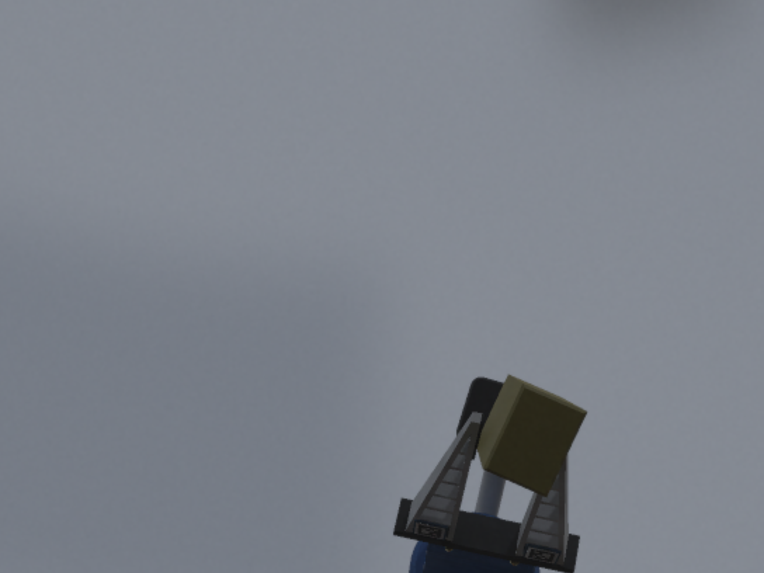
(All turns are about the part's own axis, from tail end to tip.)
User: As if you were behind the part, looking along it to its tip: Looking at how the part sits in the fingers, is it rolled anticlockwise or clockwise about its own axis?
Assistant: anticlockwise

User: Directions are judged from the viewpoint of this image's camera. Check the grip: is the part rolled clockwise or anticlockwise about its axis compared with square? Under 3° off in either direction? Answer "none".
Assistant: clockwise
